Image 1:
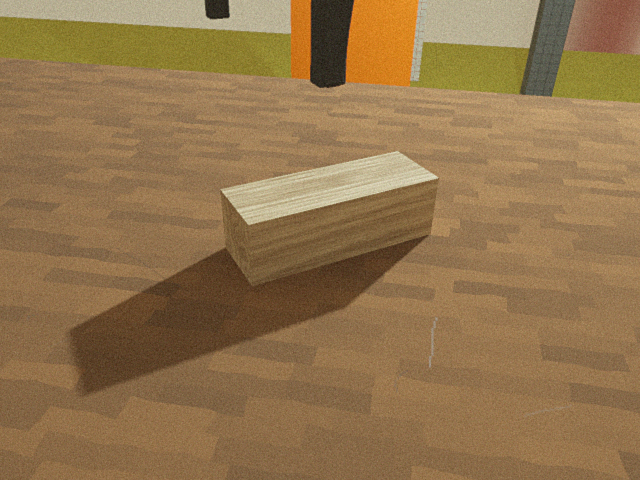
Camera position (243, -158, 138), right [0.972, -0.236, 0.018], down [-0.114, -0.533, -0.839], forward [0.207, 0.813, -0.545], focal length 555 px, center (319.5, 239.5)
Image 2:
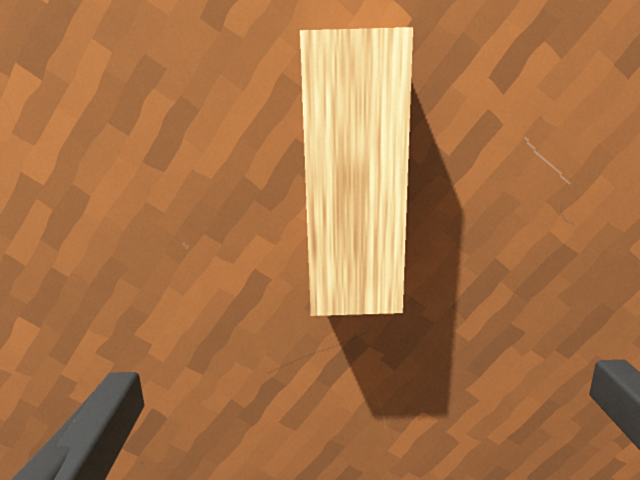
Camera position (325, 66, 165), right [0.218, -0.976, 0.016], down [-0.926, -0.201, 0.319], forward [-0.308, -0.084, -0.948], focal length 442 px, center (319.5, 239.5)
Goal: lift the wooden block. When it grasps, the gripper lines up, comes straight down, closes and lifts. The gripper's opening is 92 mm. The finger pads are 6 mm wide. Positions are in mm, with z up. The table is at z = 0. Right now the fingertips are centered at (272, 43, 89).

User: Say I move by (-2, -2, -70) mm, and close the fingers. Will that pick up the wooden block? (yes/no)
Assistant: yes

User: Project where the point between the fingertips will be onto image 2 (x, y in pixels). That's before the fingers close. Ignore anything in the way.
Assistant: (348, 266)

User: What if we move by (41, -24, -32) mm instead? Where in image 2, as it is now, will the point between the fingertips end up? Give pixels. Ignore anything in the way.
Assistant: (486, 182)

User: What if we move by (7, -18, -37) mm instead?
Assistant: (419, 291)

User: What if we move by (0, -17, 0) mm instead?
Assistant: (447, 397)

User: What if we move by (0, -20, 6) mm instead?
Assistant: (469, 420)

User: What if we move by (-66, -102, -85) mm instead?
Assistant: (526, 425)

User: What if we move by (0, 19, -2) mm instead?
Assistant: (278, 360)
